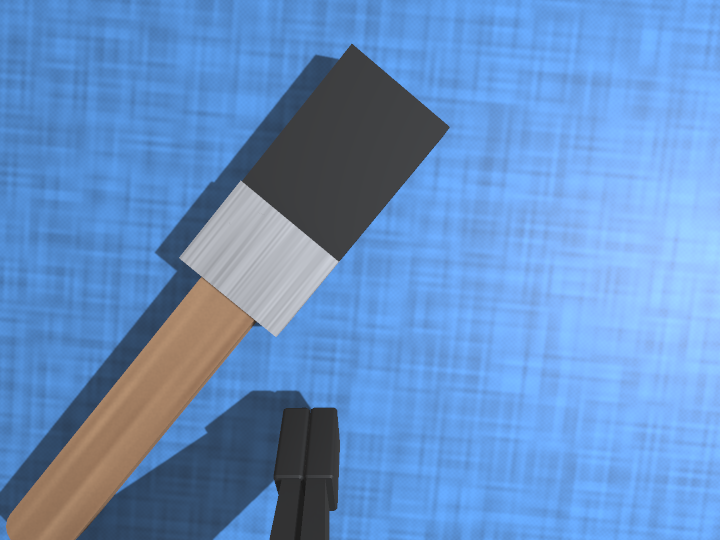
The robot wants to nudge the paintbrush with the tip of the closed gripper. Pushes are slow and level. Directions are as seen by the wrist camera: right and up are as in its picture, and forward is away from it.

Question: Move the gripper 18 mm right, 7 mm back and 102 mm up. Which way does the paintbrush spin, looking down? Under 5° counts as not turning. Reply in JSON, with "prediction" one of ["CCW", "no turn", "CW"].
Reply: {"prediction": "CCW"}
